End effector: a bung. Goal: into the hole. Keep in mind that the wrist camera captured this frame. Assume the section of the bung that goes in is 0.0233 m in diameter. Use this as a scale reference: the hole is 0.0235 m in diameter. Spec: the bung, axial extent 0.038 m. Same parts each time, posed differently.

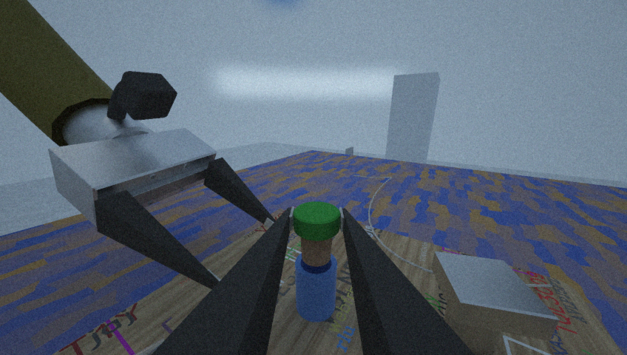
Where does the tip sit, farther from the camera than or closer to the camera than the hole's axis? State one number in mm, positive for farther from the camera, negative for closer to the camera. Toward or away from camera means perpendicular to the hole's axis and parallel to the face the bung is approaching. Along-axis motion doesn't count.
0.0

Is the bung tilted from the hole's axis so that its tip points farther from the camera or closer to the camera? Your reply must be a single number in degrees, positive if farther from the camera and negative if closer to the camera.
0

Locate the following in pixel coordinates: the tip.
[316, 256]

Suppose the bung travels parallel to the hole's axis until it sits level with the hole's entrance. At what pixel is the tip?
[316, 262]

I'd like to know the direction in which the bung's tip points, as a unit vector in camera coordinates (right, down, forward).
[-0.01, 0.96, 0.29]

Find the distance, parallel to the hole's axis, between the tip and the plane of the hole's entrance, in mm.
5.3 mm

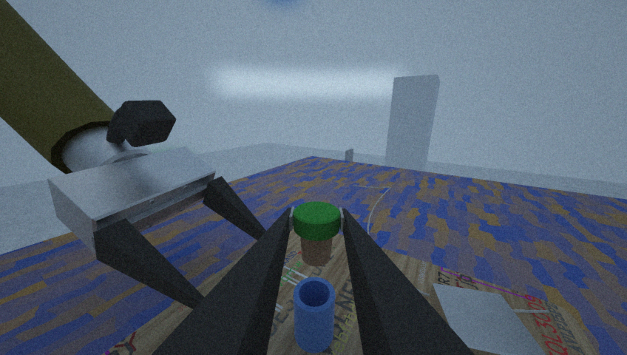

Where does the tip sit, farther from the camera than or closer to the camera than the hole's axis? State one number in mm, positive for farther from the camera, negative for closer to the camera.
6.3

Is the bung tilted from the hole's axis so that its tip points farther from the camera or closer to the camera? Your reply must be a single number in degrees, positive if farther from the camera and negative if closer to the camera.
0

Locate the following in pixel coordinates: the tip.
[316, 256]

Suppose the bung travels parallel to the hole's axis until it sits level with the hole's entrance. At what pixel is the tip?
[315, 286]

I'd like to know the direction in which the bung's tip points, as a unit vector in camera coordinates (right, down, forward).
[-0.01, 0.96, 0.29]

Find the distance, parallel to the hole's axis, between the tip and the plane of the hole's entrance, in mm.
27.9 mm

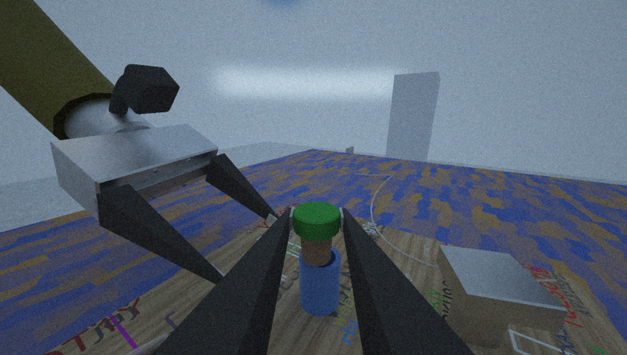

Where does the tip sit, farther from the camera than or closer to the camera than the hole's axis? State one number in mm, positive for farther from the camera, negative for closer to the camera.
-0.5

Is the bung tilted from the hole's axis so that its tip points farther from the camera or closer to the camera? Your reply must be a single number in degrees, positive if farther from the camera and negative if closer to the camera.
0

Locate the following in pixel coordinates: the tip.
[316, 256]

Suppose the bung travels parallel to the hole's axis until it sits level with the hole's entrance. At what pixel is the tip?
[316, 256]

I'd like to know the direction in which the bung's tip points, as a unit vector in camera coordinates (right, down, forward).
[-0.01, 0.96, 0.29]

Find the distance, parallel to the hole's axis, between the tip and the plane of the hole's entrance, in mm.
0.1 mm

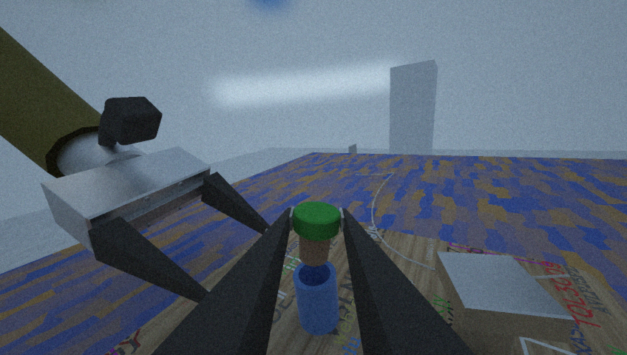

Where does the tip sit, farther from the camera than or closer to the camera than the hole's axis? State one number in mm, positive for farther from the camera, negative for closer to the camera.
6.3

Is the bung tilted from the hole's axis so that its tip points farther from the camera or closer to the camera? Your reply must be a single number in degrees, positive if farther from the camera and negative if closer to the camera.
1

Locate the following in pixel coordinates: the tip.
[313, 256]

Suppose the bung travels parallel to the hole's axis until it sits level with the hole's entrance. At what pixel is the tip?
[314, 266]

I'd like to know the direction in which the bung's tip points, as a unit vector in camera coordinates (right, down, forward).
[-0.07, 0.95, 0.29]

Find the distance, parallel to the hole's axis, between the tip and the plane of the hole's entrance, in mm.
9.7 mm

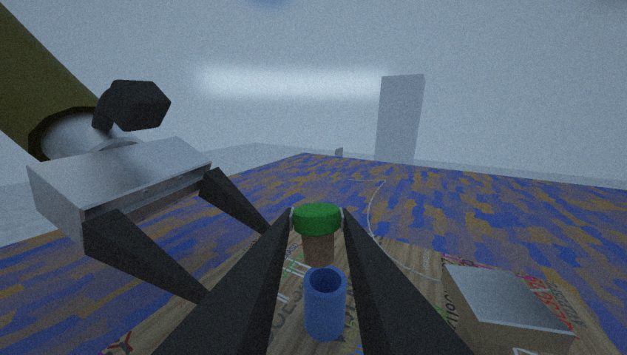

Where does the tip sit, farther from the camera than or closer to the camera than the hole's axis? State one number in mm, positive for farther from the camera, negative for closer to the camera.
2.3

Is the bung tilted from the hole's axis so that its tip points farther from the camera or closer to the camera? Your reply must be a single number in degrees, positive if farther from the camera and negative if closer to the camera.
-10

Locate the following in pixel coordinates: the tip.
[319, 259]

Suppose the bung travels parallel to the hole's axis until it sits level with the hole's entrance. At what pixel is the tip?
[319, 276]

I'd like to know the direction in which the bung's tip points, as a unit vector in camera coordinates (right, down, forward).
[0.07, 0.99, 0.12]

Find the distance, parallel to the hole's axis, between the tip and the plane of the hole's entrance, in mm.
15.5 mm
